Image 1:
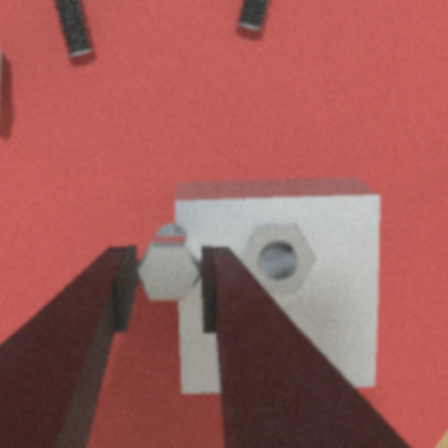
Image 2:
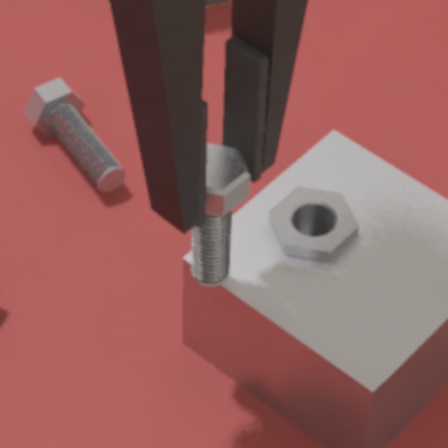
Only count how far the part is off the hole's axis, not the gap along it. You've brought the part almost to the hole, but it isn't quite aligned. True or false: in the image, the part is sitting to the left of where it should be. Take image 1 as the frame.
True
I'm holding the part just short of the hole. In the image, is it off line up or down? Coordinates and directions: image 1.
up
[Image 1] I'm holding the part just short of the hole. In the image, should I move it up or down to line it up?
down
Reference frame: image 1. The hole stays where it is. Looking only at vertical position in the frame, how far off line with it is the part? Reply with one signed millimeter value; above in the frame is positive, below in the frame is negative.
+5.1 mm
